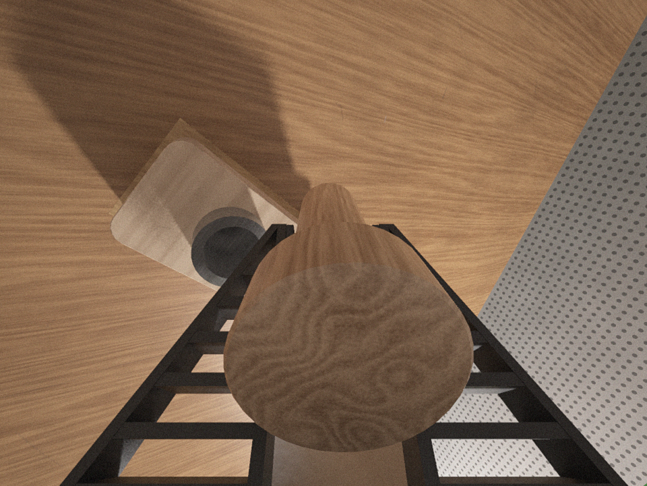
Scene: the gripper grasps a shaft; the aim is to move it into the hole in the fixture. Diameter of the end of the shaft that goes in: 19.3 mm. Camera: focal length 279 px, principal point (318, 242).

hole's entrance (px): (233, 253)
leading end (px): (328, 210)
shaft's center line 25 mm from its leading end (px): (331, 236)
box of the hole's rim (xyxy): [203, 226, 262, 278]
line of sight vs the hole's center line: 25°
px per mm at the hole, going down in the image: 2.6
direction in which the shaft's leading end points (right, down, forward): [0.00, -0.39, 0.92]
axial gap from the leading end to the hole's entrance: 5.0 mm
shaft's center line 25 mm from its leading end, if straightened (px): (363, 235)
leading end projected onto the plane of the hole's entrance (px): (323, 206)
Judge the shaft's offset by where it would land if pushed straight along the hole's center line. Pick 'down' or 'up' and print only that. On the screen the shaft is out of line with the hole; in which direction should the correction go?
down
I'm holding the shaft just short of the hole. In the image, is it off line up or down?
up
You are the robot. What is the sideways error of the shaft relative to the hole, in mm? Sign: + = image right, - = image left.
+33.2 mm
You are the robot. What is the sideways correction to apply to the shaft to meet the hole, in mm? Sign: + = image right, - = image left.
-33.2 mm
